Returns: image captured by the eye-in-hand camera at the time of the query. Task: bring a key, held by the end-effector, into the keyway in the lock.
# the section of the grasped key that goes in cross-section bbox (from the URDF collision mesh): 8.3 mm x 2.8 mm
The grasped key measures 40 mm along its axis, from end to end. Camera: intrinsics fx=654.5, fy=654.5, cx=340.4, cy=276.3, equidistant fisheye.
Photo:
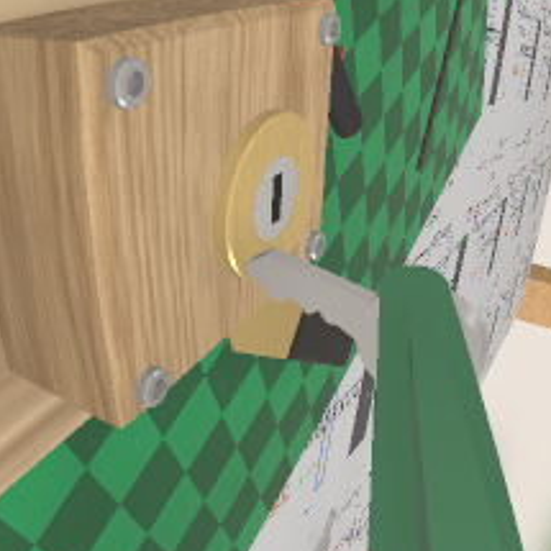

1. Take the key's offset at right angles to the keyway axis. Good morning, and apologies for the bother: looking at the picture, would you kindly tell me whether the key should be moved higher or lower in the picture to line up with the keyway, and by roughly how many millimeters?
Higher, by 11.5 mm

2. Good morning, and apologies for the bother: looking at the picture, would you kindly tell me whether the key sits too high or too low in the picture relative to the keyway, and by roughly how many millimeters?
Too low, by 11.5 mm

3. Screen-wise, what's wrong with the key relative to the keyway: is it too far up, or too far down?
It's too far down on the screen.

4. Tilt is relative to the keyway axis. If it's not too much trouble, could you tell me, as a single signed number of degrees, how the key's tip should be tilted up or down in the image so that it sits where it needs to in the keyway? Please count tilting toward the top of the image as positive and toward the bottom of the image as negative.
-7.9°

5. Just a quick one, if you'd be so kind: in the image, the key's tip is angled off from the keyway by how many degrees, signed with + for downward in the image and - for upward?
-7.9°

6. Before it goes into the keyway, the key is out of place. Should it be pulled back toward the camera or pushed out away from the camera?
Pushed out

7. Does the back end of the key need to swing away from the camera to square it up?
No

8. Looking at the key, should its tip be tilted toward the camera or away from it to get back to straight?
away

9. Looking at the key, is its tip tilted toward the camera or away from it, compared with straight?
toward
